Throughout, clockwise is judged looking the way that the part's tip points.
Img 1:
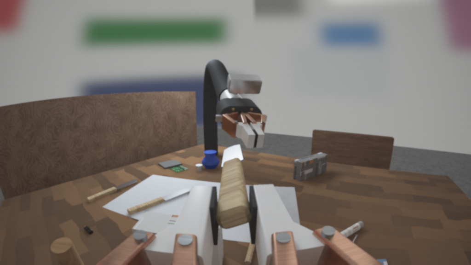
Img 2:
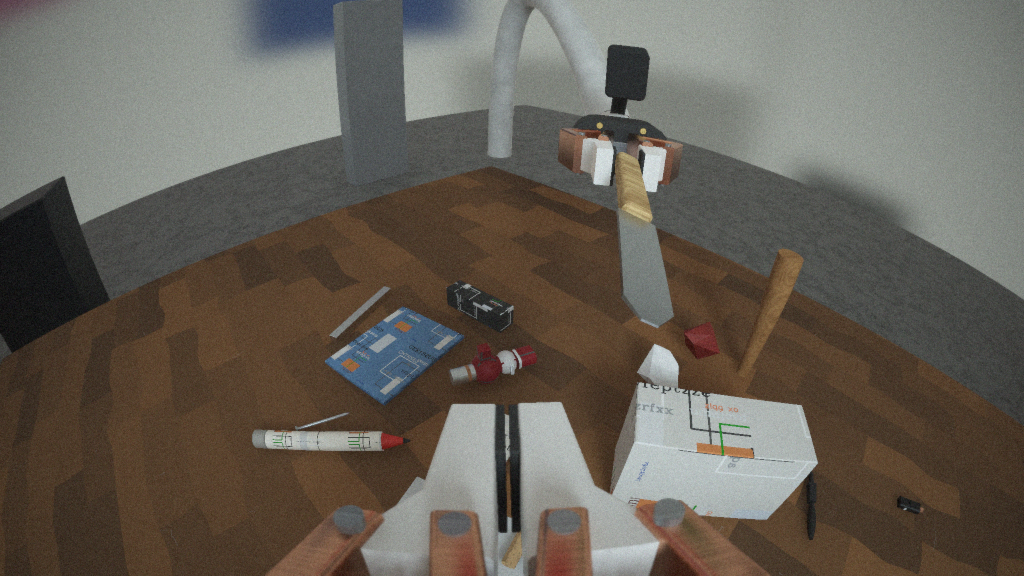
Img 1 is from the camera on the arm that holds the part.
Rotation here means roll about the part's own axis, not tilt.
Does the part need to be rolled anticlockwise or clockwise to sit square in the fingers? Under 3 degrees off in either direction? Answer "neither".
clockwise
